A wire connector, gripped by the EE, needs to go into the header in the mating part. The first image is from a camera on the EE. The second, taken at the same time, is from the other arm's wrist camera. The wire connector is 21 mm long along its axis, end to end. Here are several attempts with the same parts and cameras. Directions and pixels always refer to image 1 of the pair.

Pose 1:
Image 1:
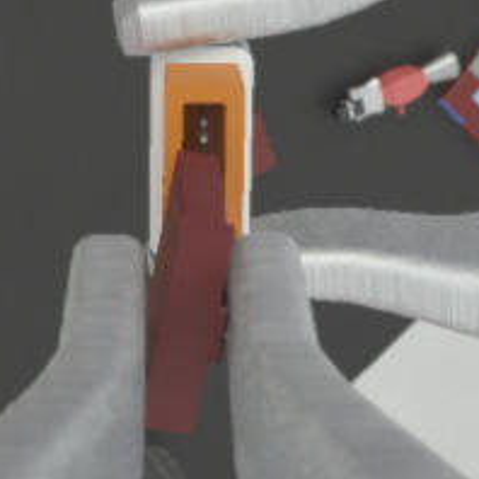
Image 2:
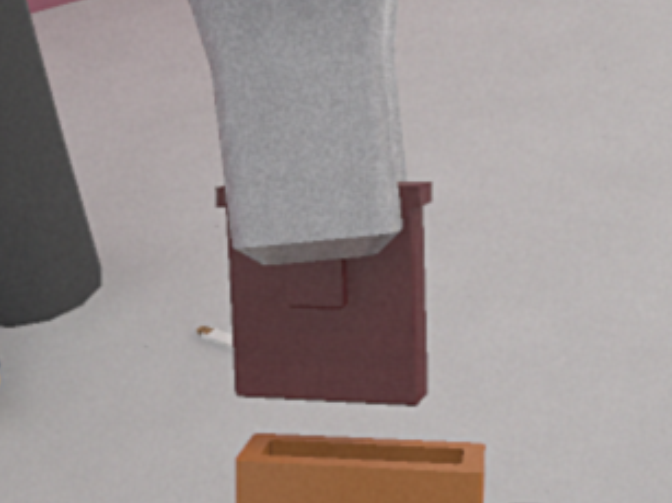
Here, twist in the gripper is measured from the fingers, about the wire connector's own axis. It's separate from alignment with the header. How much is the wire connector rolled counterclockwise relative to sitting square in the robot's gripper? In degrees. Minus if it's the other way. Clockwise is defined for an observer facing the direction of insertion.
-11.4
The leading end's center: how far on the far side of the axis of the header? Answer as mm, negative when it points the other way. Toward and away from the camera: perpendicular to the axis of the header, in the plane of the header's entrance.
+3.4
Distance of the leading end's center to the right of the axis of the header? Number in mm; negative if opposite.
-2.7
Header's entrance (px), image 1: (203,186)

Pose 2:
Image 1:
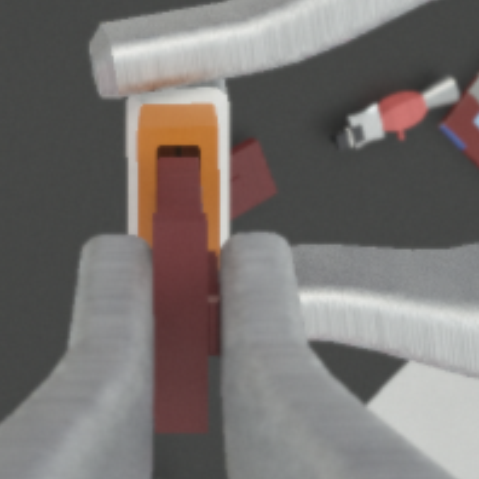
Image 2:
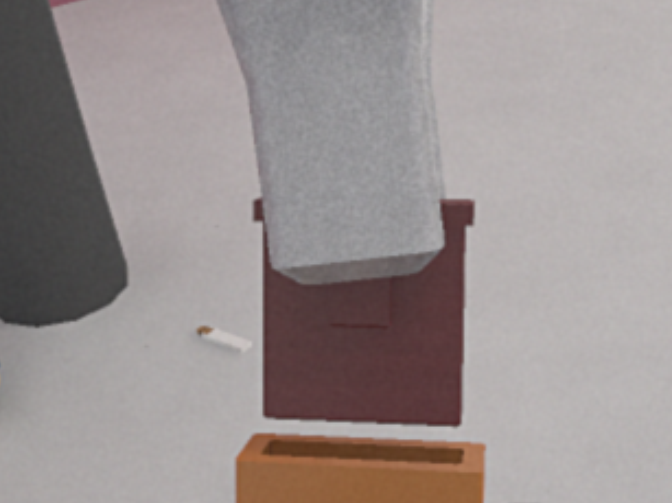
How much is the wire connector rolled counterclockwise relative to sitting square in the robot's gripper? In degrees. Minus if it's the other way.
0.0
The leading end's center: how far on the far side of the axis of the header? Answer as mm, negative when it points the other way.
0.0
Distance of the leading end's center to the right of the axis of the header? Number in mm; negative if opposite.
0.0
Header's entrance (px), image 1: (178,229)

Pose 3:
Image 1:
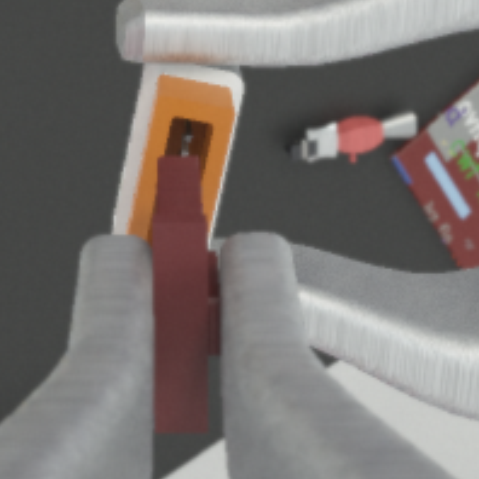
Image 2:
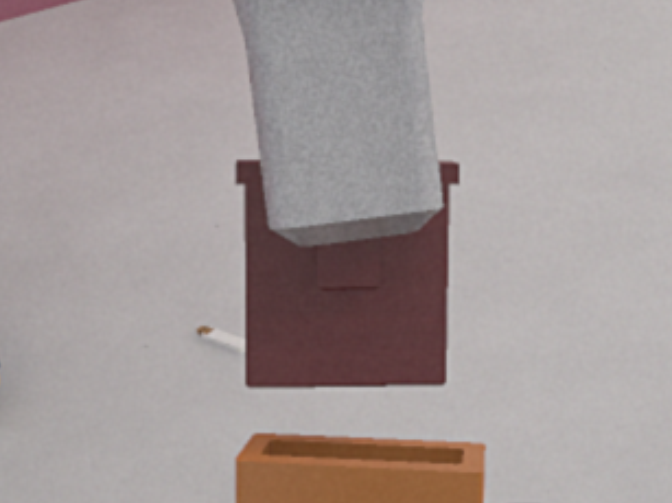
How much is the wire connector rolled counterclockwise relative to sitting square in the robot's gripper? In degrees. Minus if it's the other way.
0.0
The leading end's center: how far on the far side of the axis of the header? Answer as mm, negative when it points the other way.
+1.8
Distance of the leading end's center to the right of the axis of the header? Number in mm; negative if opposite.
+0.3
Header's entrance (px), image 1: (176,200)
